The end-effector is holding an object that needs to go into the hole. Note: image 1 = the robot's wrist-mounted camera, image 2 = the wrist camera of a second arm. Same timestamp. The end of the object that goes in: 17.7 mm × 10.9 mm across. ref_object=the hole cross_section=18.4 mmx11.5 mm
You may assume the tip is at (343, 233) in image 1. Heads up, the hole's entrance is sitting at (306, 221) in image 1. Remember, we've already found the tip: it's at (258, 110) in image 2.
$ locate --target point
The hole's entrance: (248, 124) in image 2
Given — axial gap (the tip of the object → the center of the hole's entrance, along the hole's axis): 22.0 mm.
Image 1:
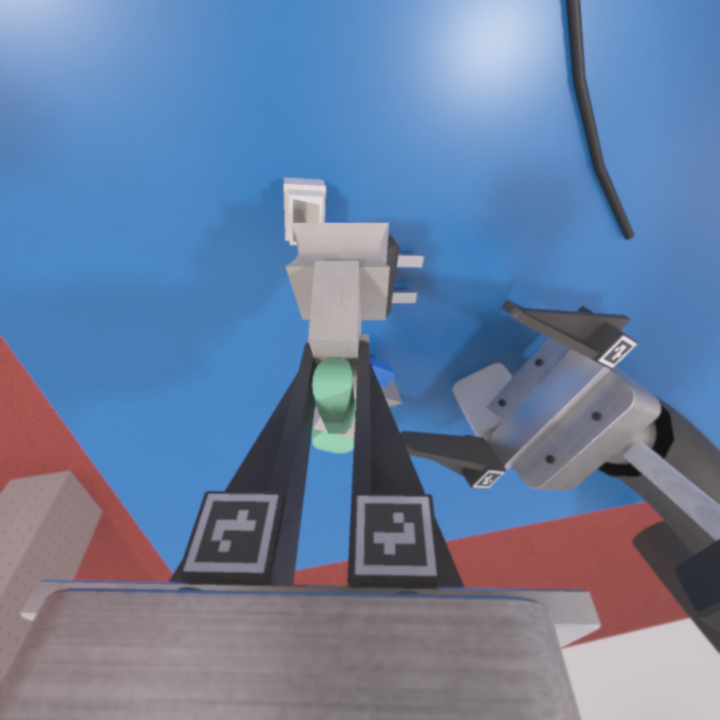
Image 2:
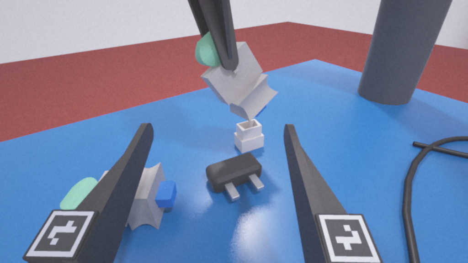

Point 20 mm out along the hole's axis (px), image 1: (308, 236)
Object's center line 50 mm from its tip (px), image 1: (338, 344)
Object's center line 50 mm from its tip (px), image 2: (228, 68)
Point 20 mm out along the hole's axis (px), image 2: (249, 107)
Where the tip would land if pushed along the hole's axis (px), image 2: (257, 130)
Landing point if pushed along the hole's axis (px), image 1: (337, 218)

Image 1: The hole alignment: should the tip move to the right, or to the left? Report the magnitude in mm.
Left, 14.0 mm

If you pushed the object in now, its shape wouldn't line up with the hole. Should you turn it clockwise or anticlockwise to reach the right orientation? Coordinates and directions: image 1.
Turn it clockwise.

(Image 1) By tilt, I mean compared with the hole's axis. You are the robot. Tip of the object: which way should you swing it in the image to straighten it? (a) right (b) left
b

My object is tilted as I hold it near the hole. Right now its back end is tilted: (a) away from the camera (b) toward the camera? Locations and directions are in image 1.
a
